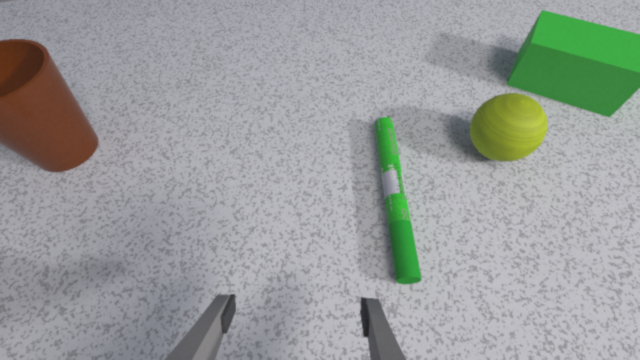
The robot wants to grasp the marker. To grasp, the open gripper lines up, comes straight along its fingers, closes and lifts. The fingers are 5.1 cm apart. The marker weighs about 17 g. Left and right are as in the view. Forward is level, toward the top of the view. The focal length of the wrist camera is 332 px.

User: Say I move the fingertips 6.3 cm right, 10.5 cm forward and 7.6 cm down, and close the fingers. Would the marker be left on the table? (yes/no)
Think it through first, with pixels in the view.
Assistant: Open fingertips: (356, 185) and (422, 187)
Their height above the table: 0.6 cm
Way in: clear.
The fingers overlap it by 2.0 cm from their tips.
Width at the pads: 1.5 cm
Once gripped, the pads press on it head-on.
Weight: about 17 g
Center of mass: (394, 189)
The pads can hold that.
Answer: no

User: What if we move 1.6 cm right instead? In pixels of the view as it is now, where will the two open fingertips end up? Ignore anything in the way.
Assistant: (274, 301) and (398, 304)
